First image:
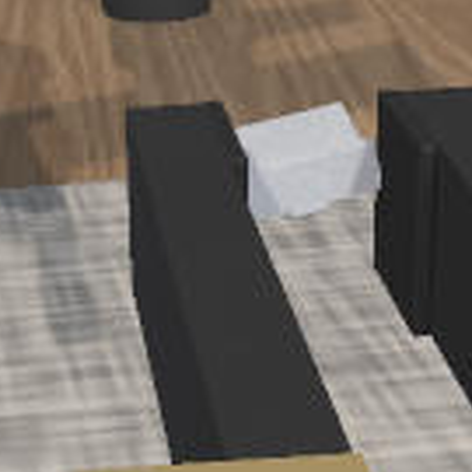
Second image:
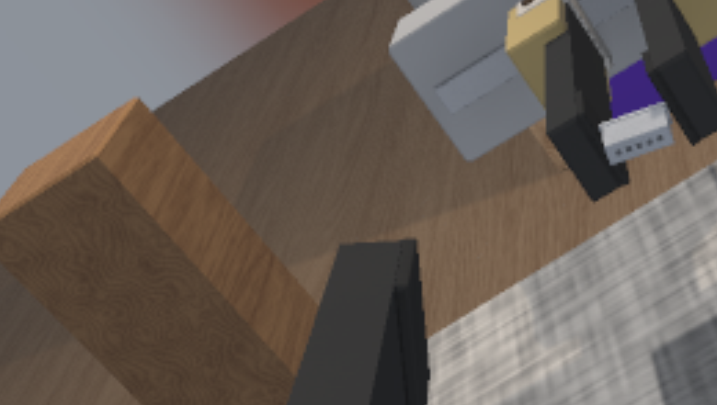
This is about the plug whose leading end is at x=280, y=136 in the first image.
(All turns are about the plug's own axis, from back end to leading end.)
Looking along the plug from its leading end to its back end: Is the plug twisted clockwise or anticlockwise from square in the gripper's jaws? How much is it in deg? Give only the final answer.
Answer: Clockwise, 12 degrees
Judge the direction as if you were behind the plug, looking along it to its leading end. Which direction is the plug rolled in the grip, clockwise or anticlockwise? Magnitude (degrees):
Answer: Anticlockwise, 12 degrees
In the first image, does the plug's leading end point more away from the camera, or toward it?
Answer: Away
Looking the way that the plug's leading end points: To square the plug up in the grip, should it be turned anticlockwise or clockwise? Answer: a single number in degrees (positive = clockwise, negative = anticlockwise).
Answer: 12
